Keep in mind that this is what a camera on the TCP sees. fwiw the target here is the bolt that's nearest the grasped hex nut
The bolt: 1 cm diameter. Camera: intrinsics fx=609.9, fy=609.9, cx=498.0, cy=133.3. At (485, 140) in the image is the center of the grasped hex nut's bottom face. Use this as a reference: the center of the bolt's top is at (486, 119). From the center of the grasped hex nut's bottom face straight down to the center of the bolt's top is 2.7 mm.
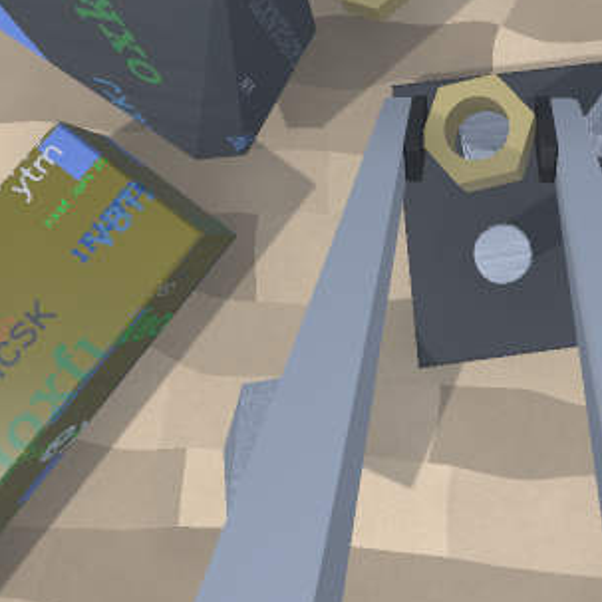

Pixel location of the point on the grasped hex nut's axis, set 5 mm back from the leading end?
(480, 133)
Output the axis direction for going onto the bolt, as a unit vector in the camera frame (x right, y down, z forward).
[-0.02, 0.20, 0.98]
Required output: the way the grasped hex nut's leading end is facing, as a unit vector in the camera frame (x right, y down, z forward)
[0.14, 0.24, 0.96]
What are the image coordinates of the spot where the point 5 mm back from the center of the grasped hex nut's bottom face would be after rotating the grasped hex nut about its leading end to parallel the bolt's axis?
(485, 134)
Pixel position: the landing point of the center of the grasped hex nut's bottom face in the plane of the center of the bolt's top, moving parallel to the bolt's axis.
(485, 143)
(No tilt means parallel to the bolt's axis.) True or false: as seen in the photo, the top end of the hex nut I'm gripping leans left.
True
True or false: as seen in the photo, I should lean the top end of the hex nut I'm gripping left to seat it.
False
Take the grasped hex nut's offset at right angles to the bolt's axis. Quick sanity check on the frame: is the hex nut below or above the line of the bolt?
Below
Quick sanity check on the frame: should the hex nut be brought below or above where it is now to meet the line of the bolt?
Above
